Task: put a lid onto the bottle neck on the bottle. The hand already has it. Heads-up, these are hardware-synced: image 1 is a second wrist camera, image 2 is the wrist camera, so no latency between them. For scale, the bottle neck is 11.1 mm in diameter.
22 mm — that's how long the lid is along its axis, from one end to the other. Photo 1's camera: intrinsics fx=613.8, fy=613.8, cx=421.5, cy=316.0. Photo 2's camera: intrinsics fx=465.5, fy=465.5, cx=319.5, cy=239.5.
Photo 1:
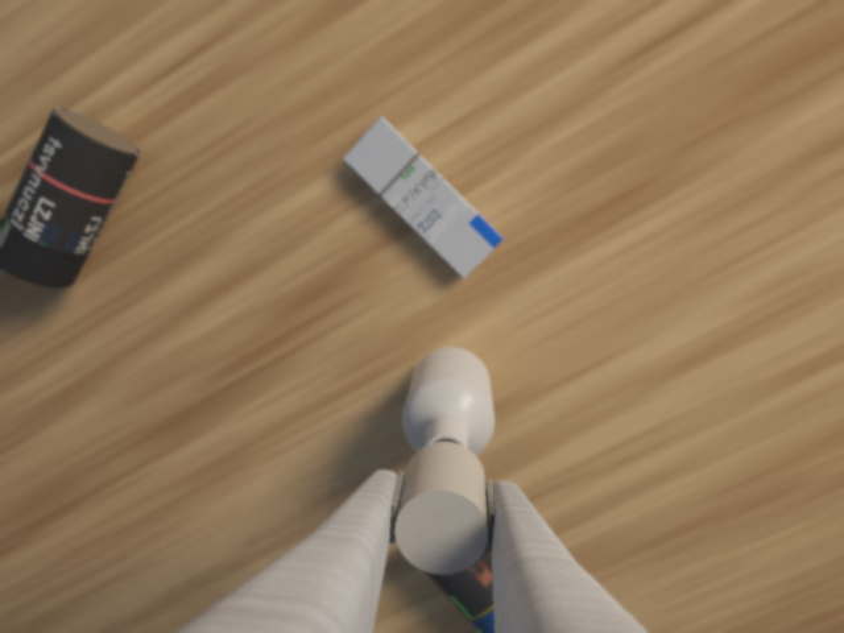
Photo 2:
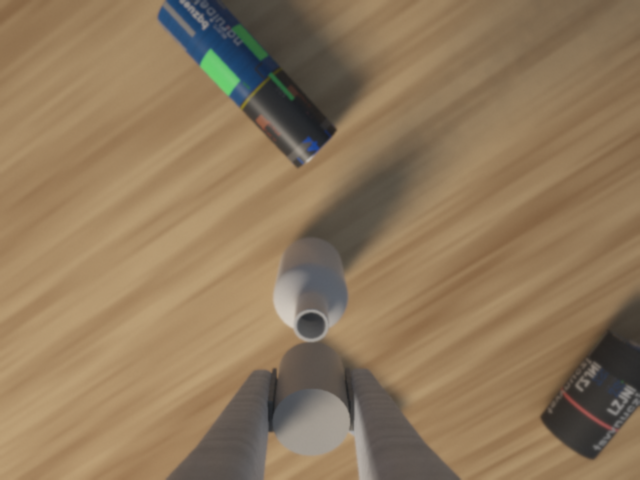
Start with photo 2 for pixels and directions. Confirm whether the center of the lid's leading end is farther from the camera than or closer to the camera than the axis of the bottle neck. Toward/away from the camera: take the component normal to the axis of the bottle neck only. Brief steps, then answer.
Photo 2: leading end at (311, 370), bottle neck at (311, 325)
Photo 1: leading end at (445, 477), bottle neck at (445, 454)
Let g be the gap along the axis, d the offset away from photo 2's camera, and s the offset to the right in photo 2
s ≈ -0.1 mm
In photo 2 it looks 11.9 mm out along the axis: 0.43 g + 0.9 d = 11.9
In photo 1 it looks 5.0 mm out along the axis: 0.42 g - 0.91 d - 0.01 s = 5.0
Solving: g = 19.9 mm, d = 3.7 mm
Answer: farther
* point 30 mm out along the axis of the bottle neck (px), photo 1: (441, 516)
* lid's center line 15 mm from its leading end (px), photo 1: (442, 512)
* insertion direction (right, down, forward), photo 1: [0.07, -0.21, 0.98]
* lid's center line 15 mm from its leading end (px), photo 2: (311, 403)
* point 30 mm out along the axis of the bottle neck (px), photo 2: (311, 378)
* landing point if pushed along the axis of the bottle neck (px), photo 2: (310, 336)
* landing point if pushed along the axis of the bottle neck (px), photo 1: (447, 441)

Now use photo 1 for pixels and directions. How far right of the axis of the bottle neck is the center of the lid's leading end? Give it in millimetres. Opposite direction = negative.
0.2
